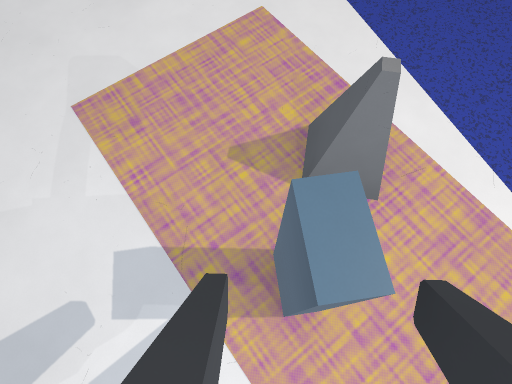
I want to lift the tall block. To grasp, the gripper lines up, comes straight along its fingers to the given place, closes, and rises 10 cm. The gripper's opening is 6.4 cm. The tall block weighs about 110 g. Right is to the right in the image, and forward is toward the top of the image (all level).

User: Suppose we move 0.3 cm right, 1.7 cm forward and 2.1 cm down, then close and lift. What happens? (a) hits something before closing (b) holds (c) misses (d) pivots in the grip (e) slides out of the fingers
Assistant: b

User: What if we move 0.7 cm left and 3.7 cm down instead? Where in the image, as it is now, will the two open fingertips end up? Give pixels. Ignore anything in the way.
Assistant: (219, 301) and (362, 306)

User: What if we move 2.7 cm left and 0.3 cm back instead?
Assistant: (145, 304) and (336, 310)

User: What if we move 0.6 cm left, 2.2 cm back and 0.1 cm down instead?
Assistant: (205, 365) and (408, 372)

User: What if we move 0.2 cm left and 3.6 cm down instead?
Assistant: (230, 302) and (374, 306)

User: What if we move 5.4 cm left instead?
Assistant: (68, 293) and (256, 299)

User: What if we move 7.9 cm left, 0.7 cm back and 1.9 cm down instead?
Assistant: (26, 317) and (190, 323)

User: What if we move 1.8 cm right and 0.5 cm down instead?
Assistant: (280, 295) and (461, 300)

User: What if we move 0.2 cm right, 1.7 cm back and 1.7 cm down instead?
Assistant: (234, 347) and (408, 352)
